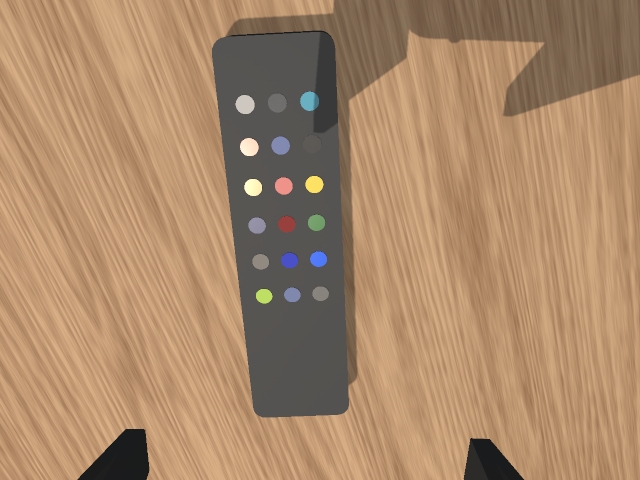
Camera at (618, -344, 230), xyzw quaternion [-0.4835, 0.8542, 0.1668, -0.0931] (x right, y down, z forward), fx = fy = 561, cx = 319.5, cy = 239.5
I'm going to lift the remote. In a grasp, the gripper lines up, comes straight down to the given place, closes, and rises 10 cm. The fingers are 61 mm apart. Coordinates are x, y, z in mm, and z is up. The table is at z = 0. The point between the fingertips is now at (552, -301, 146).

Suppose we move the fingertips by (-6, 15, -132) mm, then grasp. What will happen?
It's held firmly, and lifts cleanly.
